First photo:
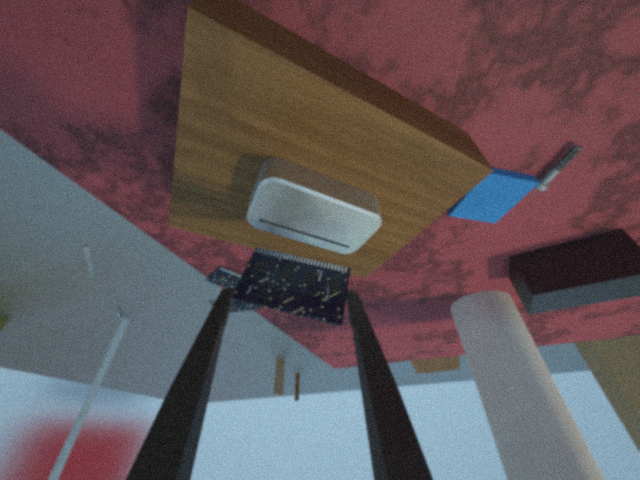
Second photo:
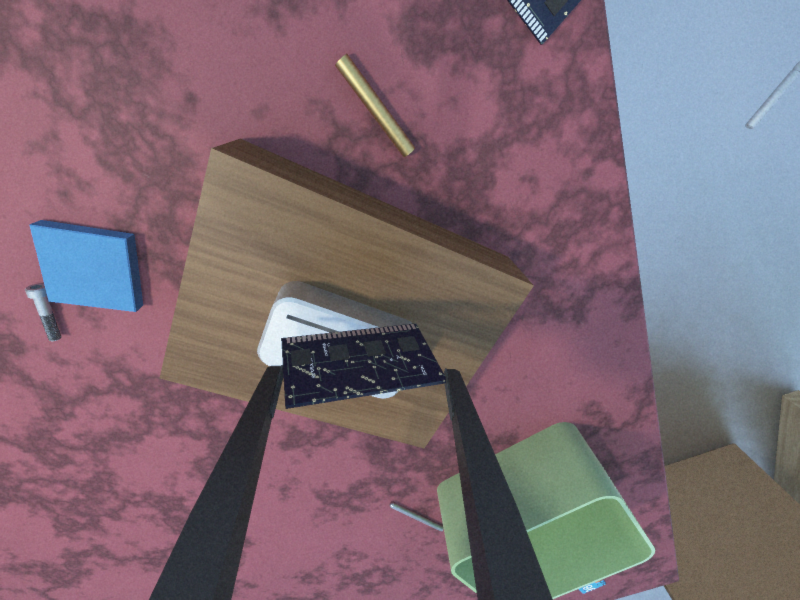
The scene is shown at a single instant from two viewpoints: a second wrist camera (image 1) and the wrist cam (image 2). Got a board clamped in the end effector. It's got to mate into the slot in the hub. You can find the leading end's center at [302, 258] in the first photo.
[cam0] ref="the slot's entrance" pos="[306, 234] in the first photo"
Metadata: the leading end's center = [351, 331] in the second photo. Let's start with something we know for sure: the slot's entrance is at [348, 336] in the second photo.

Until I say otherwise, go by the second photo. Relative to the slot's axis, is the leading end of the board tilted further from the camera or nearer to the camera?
Nearer
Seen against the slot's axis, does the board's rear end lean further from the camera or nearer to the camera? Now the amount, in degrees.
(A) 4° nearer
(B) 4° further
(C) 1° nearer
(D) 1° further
B
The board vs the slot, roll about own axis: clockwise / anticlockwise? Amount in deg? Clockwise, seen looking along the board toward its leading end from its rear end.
Anticlockwise, 21°
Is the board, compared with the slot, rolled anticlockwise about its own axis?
Yes
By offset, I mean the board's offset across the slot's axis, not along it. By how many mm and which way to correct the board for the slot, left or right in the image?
1.2 mm left
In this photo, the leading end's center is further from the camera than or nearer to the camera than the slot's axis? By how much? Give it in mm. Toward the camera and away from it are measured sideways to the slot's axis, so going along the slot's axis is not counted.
Nearer, 9.6 mm
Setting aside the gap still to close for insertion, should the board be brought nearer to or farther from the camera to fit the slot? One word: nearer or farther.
farther
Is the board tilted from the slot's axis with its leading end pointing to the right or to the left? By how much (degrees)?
Left, 13°
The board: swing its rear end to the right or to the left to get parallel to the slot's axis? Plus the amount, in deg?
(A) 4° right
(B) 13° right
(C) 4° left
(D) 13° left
D
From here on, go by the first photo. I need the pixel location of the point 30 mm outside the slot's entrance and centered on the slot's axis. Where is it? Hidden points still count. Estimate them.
[306, 278]
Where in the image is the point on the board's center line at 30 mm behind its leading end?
[288, 301]
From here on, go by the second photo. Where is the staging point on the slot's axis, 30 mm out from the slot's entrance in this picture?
[345, 380]
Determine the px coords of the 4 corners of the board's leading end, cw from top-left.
[283, 337], [414, 323], [413, 326], [283, 340]
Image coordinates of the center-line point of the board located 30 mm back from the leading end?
[367, 381]
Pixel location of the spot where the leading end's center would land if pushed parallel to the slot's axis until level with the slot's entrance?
[352, 318]
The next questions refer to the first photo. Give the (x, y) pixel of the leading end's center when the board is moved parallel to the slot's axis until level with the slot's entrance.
[303, 244]
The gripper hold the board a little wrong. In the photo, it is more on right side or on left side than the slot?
Left side
